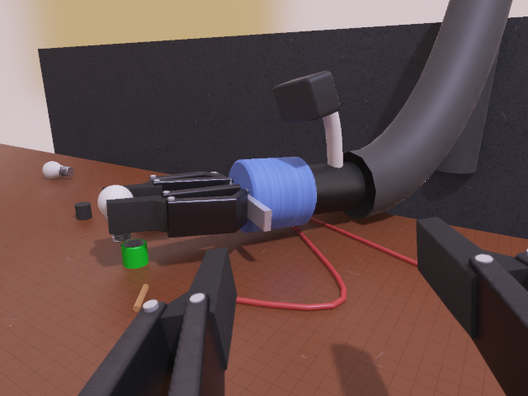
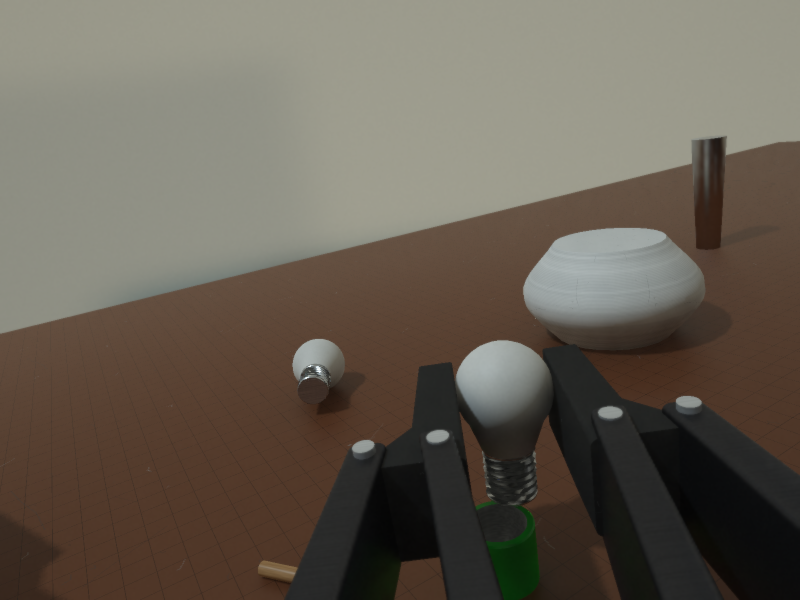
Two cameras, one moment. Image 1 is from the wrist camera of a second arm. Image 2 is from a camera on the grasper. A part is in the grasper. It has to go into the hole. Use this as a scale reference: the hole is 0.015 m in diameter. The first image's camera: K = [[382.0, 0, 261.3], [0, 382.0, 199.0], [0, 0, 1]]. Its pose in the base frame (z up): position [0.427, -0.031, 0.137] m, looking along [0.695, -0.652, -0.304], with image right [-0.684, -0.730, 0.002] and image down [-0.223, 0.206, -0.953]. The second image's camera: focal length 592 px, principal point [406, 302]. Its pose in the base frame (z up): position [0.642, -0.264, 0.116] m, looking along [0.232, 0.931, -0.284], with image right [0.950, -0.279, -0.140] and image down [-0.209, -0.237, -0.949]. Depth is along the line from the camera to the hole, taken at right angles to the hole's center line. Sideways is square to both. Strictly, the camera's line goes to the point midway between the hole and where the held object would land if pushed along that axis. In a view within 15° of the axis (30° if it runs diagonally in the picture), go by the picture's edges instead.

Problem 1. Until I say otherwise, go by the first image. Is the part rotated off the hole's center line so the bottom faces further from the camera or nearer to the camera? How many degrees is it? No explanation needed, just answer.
nearer, 1 degree

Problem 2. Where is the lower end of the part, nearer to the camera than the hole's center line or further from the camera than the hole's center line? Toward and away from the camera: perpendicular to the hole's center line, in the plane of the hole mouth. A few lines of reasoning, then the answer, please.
The first image: bottom at [122, 239], hole at [133, 243]
The second image: bottom at [511, 492], hole at [497, 522]
Let g be the gap along the axis, d the offset away from the first image's camera, and s the offset to the right in the first image
s ≈ -7.8 mm
In the first image it looks 4.4 mm out along the axis: 0.92 g + 0.39 d + 0.01 s = 4.4
In the second image it looks 4.7 mm across the axis (right is positive): 1.0 d - 0.03 s = 4.7
Solving: g = 3.0 mm, d = 4.5 mm
So: further

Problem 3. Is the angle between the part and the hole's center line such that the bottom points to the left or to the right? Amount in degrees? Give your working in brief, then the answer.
Bottom at [122, 239]
30 mm back along its center line: [115, 201]
If it were straight, that would be at [118, 201]
The difference has a component of 2.1 px to the left
At about 1.45 px/mm, that's 2.1 / 1.45 = 1.4 mm
Its back end leans asin(1.4 / 30) = 3° that way, so its bottom points to the right
So: right, 3 degrees

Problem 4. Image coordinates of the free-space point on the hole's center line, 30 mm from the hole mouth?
[129, 206]

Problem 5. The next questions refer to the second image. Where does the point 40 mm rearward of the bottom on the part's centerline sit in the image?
[500, 351]

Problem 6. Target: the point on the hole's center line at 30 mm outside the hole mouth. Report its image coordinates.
[485, 417]

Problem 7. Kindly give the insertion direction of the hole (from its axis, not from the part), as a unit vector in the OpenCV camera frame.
[0.14, 0.95, 0.28]

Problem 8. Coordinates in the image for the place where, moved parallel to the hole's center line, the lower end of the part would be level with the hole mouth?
[512, 502]

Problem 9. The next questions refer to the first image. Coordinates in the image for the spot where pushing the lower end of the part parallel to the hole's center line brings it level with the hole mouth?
[122, 242]
